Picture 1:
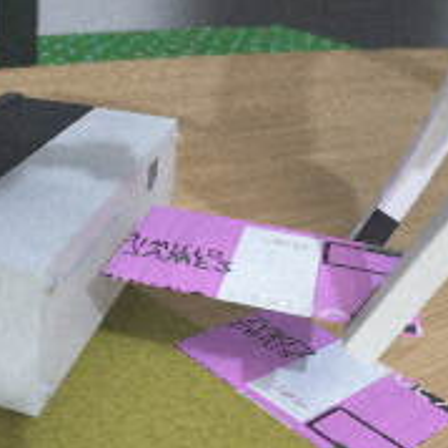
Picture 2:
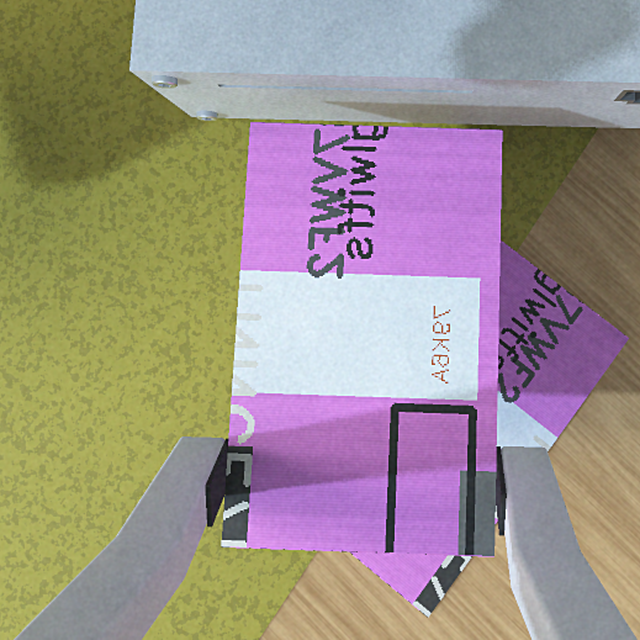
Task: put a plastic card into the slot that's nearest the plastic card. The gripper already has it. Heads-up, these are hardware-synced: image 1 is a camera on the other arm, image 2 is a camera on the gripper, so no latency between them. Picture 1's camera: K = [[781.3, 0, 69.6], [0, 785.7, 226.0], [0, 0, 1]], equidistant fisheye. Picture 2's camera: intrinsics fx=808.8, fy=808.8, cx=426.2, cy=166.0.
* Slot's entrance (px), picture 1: (95, 242)
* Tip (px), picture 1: (129, 236)
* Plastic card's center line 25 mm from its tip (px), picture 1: (211, 251)
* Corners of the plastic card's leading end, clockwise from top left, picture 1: (151, 205), (151, 208), (102, 273), (102, 270)
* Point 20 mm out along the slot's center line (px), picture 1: (161, 255)
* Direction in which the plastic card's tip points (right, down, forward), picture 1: [-0.94, -0.18, 0.30]
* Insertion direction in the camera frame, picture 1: [-0.94, -0.17, 0.30]
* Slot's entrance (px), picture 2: (345, 88)
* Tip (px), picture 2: (376, 126)
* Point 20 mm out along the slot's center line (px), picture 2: (341, 179)
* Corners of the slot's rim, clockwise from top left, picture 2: (218, 84), (471, 90), (471, 93), (221, 87)
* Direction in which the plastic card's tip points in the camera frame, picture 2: [0.03, -0.99, 0.16]
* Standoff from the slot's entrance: 8.3 mm
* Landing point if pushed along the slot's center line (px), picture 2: (377, 88)
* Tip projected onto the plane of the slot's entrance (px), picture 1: (103, 231)
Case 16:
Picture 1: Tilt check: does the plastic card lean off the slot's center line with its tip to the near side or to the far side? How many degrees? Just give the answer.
0°
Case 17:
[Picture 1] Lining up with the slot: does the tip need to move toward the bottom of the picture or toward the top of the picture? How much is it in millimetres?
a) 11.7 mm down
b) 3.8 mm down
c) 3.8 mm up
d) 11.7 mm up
b
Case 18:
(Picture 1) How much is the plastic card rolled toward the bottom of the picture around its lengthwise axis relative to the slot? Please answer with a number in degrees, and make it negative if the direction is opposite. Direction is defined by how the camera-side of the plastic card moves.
-1
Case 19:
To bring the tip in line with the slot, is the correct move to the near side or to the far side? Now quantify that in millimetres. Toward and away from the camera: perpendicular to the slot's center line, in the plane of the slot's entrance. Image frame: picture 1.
Near side, 6.1 mm
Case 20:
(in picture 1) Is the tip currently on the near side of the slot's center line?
No
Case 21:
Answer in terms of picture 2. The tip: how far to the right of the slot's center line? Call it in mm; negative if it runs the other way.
7.0
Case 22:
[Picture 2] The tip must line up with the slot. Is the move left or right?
Left
